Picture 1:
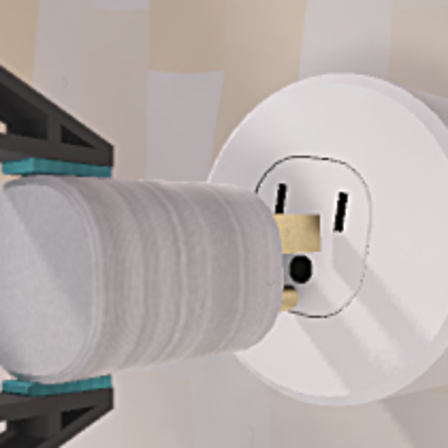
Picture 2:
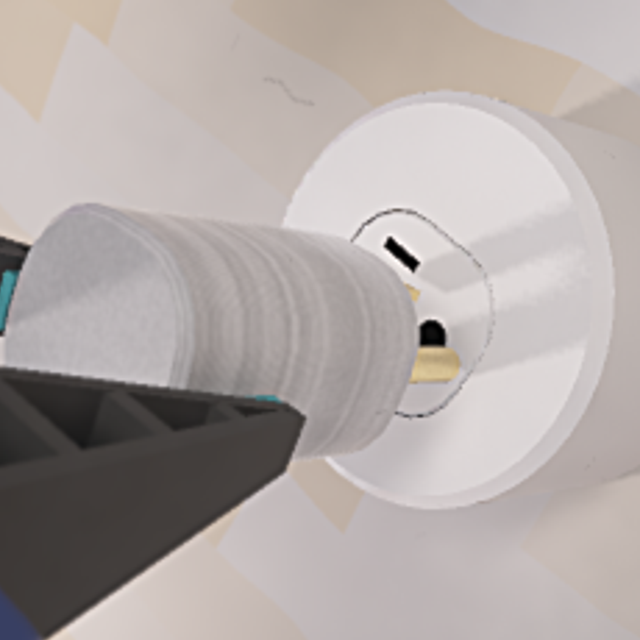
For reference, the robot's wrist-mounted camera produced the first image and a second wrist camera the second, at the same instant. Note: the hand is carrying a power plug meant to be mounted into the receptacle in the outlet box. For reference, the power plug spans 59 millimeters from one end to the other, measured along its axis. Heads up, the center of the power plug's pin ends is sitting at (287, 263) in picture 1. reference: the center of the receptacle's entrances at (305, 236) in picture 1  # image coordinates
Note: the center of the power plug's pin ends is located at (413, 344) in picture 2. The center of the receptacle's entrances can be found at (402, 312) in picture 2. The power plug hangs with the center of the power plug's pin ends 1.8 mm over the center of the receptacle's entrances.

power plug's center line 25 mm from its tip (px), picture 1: (196, 269)
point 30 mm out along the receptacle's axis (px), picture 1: (193, 232)
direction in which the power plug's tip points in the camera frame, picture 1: [0.66, -0.05, 0.75]
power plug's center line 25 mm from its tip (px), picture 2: (298, 343)
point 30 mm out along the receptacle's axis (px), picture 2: (255, 305)
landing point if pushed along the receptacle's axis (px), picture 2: (421, 344)
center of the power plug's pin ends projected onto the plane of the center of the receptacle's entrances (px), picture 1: (293, 263)
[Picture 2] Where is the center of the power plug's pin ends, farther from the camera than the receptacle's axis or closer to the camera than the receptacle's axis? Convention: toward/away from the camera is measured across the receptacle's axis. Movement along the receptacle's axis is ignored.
closer
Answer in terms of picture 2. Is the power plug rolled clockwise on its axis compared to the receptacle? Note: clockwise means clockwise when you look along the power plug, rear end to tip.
no
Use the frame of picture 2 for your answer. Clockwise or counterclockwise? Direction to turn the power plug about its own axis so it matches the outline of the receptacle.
clockwise
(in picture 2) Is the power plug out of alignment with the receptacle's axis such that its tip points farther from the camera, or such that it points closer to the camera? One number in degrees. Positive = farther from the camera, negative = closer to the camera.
2
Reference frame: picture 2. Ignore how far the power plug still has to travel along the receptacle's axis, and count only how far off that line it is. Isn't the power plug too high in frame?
No
